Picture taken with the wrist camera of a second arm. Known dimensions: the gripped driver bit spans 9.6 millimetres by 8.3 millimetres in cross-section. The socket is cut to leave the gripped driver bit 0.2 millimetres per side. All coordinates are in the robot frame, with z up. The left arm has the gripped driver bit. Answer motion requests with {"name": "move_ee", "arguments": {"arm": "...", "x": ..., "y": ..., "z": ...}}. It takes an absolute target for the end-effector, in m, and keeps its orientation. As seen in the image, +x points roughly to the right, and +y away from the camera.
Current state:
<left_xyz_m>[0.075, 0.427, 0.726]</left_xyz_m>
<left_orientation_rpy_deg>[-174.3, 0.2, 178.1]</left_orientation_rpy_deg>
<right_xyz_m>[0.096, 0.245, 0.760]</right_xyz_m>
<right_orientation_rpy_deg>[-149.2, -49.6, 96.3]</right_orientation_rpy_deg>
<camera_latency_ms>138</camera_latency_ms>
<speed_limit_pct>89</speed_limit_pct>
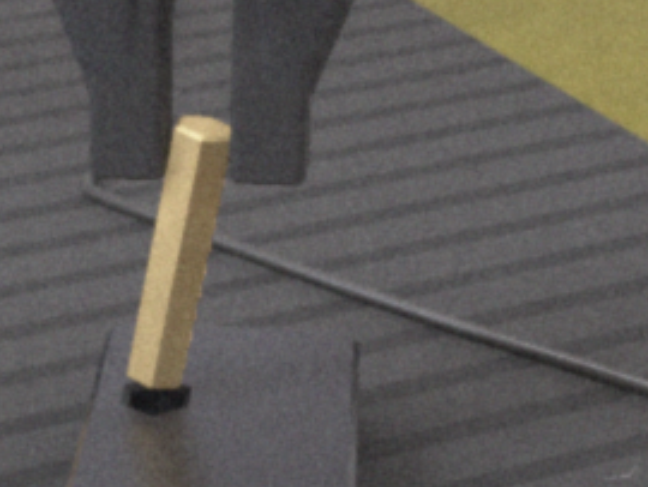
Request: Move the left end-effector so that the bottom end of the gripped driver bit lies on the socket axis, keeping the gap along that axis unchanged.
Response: {"name": "move_ee", "arguments": {"arm": "left", "x": 0.075, "y": 0.426, "z": 0.726}}
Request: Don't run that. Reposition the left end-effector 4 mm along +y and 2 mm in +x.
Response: {"name": "move_ee", "arguments": {"arm": "left", "x": 0.077, "y": 0.431, "z": 0.726}}
